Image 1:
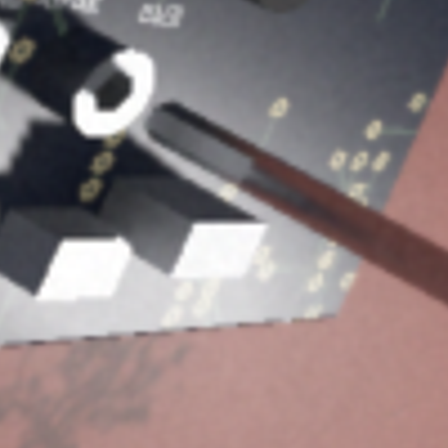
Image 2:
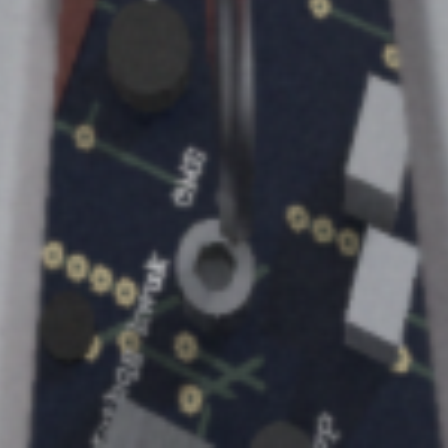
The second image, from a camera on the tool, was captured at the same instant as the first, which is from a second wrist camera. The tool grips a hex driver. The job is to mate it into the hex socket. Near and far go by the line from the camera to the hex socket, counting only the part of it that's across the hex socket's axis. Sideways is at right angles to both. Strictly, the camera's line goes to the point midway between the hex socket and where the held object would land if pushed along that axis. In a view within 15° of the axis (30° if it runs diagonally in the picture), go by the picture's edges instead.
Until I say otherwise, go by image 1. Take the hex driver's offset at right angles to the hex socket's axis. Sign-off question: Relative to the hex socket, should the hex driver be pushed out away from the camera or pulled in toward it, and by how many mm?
In toward the camera, 3 mm
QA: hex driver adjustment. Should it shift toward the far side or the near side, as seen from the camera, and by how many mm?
Near side, 3 mm
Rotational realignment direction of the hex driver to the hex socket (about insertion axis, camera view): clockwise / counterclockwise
clockwise
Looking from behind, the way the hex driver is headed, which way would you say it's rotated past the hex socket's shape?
Counterclockwise.
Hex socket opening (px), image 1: [115, 93]
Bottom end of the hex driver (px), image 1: [159, 118]
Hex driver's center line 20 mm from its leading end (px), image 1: [366, 232]
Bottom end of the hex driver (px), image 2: [236, 224]
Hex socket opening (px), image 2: [215, 266]
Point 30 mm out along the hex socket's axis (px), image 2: [210, 120]
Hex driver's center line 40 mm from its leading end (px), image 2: [229, 13]
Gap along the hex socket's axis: 2 mm
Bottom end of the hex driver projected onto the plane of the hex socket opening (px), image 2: [236, 233]
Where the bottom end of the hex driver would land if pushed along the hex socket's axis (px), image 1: [138, 107]
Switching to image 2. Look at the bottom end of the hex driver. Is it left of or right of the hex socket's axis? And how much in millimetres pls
Right, 2 mm
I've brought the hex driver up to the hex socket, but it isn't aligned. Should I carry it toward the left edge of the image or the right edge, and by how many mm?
The left edge, 2 mm
